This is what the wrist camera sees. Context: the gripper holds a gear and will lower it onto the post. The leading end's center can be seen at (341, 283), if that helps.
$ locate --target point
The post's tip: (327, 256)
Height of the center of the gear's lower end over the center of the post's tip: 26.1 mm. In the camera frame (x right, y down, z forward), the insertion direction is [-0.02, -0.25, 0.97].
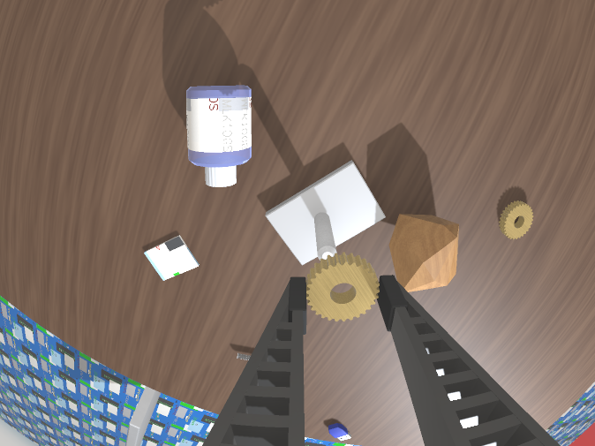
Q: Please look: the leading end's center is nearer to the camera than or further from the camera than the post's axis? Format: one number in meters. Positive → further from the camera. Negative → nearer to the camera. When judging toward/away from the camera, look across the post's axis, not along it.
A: -0.002
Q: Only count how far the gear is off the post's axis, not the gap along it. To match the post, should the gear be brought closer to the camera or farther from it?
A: Farther
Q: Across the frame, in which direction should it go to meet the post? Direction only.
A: left
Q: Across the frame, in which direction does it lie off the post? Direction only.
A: right
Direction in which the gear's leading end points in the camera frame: [-0.02, -0.25, 0.97]
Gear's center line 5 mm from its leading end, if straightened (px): (342, 290)
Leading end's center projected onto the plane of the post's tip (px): (334, 250)
